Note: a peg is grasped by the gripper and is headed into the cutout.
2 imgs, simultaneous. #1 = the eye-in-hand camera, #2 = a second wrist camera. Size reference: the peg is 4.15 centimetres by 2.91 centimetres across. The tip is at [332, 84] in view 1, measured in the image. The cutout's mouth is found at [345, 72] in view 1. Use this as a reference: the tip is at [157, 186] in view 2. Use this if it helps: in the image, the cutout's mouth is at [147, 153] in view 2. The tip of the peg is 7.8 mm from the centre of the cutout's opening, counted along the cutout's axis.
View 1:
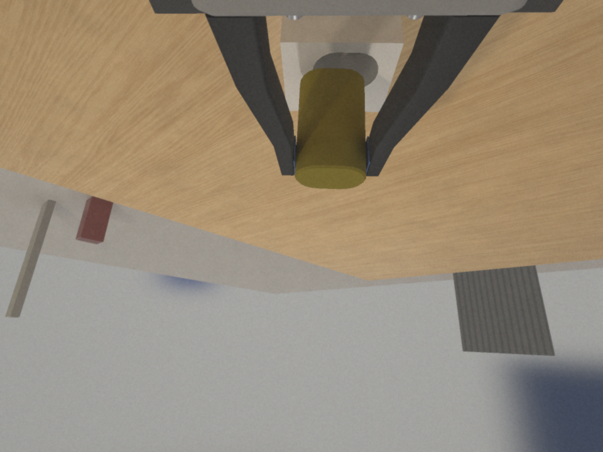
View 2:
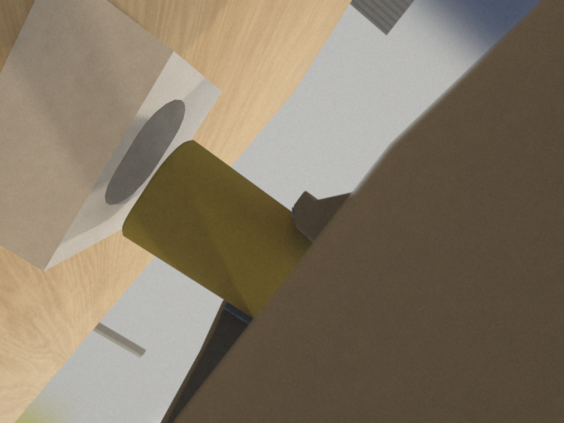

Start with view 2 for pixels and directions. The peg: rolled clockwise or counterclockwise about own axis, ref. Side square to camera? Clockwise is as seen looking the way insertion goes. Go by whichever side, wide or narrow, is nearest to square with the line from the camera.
counterclockwise
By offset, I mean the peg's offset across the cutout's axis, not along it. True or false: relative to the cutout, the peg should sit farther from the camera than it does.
False
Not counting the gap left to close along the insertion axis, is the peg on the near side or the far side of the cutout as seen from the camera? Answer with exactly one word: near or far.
far
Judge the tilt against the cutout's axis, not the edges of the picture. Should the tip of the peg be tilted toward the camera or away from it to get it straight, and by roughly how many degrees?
Away from the camera, 2°
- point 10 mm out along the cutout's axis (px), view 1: [345, 84]
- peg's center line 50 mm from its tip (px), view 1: [330, 152]
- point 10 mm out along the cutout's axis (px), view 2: [173, 171]
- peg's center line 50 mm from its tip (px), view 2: [272, 264]
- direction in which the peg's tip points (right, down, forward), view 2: [-0.80, -0.58, -0.17]
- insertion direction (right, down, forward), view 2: [-0.81, -0.58, -0.13]
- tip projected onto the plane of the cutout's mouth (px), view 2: [138, 173]
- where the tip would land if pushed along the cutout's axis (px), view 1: [332, 74]
